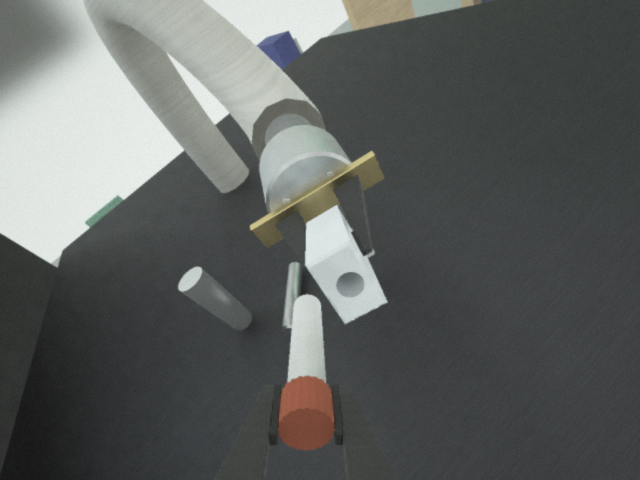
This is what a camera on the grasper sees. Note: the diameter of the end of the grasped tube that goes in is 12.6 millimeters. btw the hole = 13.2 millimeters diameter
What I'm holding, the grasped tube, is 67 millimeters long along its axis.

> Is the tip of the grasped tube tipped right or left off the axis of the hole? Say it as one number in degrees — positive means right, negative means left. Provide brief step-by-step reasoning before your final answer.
Tip at (307, 305)
50 mm back along its center line: (306, 385)
If it were straight, that would be at (306, 385)
The difference has a component of 0.0 px left
At about 3.08 px/mm, that's 0.0 / 3.08 = 0.0 mm
Its rear end leans asin(0.0 / 50) = 0° that way
Answer: 0

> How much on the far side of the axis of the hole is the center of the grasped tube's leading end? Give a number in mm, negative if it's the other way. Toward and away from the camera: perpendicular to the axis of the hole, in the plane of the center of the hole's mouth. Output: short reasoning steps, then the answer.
Tip at (307, 305), hole at (350, 284)
Gap along the axis ≈ 0.1 mm
Pushed straight in, it lands at (307, 305)
Its miss has a component of 15.4 px to the far side
Scale that way ≈ 1.91 px/mm
Offset = 15.4 / 1.91 = 8.1 mm
Answer: +8.1
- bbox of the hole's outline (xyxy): [336, 271, 364, 297]
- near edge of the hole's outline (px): (349, 272)
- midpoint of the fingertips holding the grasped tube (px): (306, 389)
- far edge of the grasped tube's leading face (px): (308, 316)
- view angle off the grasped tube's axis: 30 degrees
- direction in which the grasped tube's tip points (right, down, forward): [-0.02, -0.34, 0.94]
